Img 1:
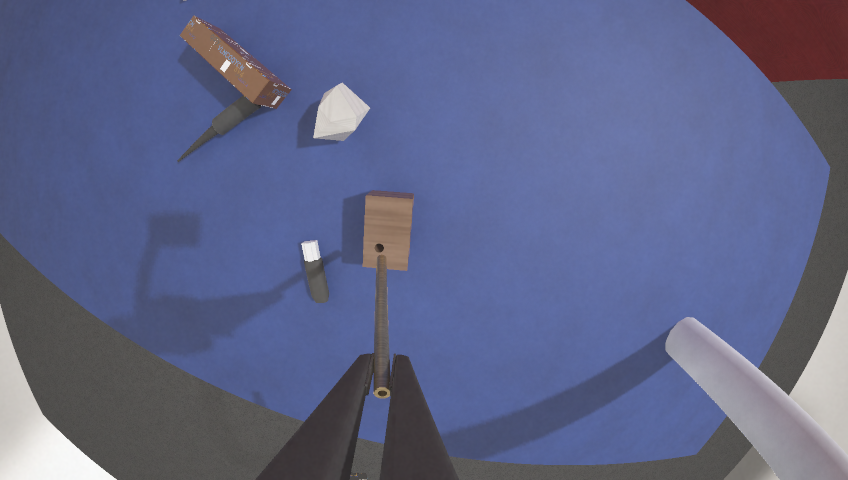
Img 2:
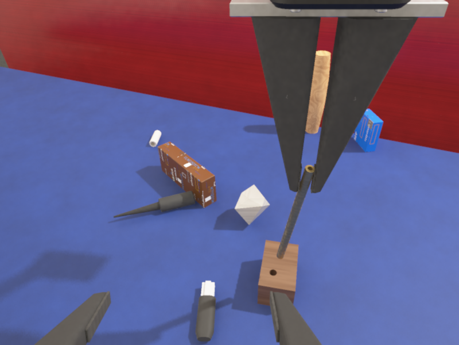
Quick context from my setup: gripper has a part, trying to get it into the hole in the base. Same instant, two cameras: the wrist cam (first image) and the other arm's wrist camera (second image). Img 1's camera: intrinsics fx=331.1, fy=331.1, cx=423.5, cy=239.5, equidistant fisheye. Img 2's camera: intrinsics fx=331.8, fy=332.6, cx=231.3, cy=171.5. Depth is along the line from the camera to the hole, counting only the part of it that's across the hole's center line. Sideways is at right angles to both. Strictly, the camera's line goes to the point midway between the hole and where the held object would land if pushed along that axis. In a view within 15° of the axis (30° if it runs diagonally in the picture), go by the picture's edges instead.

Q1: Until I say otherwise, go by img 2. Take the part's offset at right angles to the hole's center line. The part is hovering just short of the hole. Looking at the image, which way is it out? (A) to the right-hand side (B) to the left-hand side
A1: A

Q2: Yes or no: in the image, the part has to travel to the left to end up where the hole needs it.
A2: Yes

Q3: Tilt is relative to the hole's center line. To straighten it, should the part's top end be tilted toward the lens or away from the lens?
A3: Away from the lens, 8 degrees.

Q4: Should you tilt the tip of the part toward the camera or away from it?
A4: toward

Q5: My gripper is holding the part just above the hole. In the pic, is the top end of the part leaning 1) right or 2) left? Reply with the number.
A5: 1

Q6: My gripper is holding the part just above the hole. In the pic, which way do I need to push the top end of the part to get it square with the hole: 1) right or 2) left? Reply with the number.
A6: 2

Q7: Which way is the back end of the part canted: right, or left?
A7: It's canted right.
